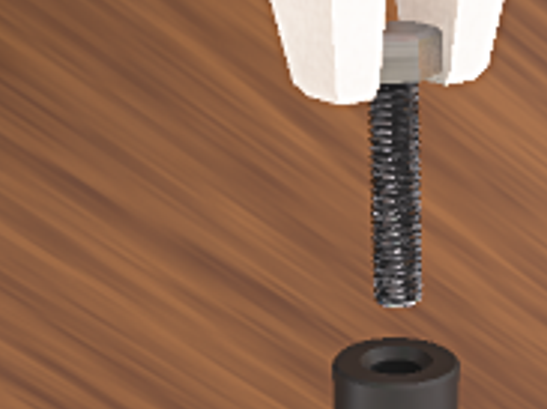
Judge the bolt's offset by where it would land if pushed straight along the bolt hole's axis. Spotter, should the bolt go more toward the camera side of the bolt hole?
Yes

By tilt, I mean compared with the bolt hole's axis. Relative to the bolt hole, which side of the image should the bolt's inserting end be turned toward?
Left

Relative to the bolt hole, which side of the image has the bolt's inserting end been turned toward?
Right
